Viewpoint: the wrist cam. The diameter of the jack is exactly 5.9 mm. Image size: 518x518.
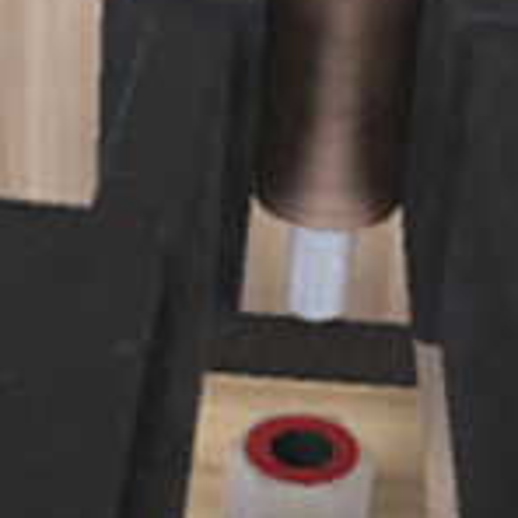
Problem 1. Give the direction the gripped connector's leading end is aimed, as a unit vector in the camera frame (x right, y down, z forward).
[-0.08, 0.95, 0.29]

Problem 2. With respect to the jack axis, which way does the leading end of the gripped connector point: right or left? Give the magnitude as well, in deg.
0 deg

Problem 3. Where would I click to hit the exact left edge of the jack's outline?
(268, 445)

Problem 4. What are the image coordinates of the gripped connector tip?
(315, 308)

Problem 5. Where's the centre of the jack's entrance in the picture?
(301, 449)

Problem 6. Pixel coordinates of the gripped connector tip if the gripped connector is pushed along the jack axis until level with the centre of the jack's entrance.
(303, 430)

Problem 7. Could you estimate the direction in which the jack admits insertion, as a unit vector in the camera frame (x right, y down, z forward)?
[-0.08, 0.95, 0.29]

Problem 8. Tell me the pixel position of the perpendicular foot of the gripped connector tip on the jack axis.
(314, 326)

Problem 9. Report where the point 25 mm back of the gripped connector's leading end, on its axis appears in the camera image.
(341, 36)

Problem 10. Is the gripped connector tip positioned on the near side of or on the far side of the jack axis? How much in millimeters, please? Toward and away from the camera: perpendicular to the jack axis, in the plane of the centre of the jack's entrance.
far side, 2.8 mm

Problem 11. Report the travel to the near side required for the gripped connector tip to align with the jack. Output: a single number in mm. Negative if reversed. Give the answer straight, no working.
+2.8

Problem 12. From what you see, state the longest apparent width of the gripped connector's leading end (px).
45 px

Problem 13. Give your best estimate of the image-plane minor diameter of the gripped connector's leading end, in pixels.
24 px

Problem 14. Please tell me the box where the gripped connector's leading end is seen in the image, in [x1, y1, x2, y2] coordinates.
[292, 295, 337, 320]
